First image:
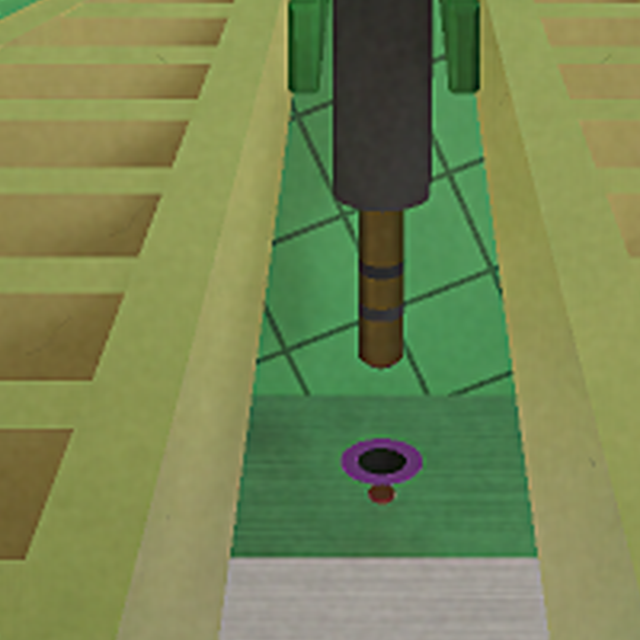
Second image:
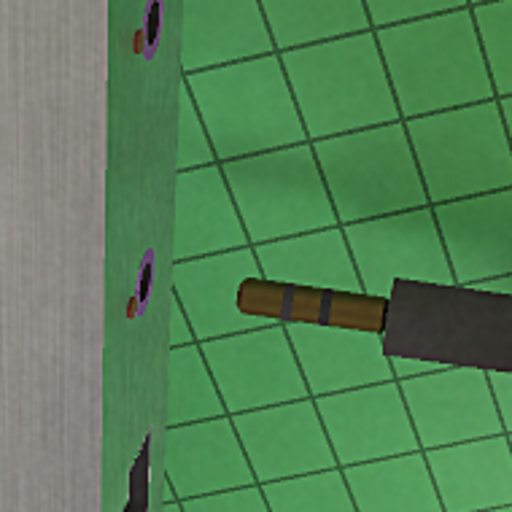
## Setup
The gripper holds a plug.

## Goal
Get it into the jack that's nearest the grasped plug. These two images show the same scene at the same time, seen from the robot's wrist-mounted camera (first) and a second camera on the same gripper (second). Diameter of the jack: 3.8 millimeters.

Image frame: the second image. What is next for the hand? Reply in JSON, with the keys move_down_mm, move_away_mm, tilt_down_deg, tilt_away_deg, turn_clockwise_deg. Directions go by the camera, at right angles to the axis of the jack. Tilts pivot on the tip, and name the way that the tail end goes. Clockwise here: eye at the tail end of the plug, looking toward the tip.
{"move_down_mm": 0.1, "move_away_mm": 0.1, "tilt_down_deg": 0, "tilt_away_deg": 0, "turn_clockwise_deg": 0}
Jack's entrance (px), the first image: [381, 461]
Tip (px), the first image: [380, 361]
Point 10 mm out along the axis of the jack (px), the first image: [382, 346]
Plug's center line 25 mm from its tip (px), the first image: [383, 53]
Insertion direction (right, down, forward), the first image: [0.00, 0.97, 0.25]
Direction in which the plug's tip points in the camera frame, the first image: [-0.01, 0.97, 0.24]
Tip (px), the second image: [239, 294]
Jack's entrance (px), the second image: [144, 281]
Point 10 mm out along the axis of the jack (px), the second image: [252, 297]
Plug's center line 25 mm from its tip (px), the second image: [504, 332]
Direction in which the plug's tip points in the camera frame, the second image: [-0.99, -0.15, -0.08]
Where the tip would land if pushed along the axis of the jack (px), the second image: [144, 281]
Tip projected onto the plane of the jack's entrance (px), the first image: [380, 461]

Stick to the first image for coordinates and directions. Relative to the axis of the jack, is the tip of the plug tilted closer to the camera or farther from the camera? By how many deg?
0°
